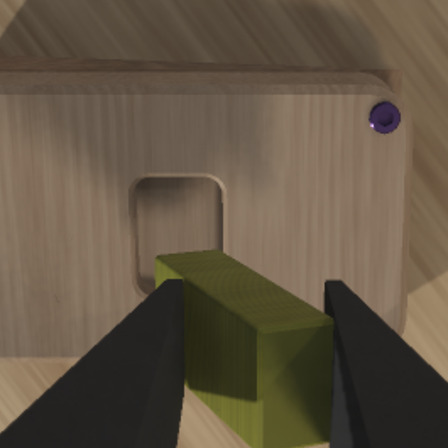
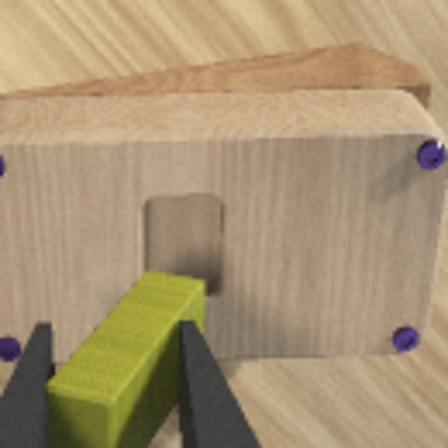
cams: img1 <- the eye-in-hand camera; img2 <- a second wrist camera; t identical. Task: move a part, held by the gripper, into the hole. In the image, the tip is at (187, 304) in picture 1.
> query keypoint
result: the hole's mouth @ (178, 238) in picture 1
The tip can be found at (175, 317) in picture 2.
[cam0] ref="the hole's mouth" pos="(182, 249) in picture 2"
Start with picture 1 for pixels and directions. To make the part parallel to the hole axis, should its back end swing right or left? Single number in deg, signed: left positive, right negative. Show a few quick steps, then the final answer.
Tip at (187, 304)
30 mm back along its center line: (266, 364)
If it were straight, that would be at (174, 371)
The difference has a component of 91.5 px right
At about 7.58 px/mm, that's 91.5 / 7.58 = 12.1 mm
Its back end leans asin(12.1 / 30) = 24° that way, so its tip points left
Final answer: 24

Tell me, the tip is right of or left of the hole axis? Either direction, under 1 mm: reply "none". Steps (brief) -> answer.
Tip at (187, 304), hole at (178, 238)
Gap along the axis ≈ 32.3 mm
Pushed straight in, it lands at (197, 252)
Its miss has a component of 18.5 px right
Scale that way ≈ 5.49 px/mm
Offset = 18.5 / 5.49 = 3.4 mm
Final answer: Right

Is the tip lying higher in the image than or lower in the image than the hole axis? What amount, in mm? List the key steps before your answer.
Tip at (187, 304), hole at (178, 238)
Gap along the axis ≈ 32.3 mm
Pushed straight in, it lands at (197, 252)
Its miss has a component of 14.1 px down in the image
Scale that way ≈ 5.33 px/mm
Offset = 14.1 / 5.33 = 2.6 mm
Final answer: 2.6 mm lower
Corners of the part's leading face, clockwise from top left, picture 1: (157, 258), (215, 252), (216, 348), (159, 356)
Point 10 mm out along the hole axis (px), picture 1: (175, 252)
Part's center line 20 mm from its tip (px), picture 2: (131, 375)
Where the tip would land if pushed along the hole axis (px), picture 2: (166, 238)
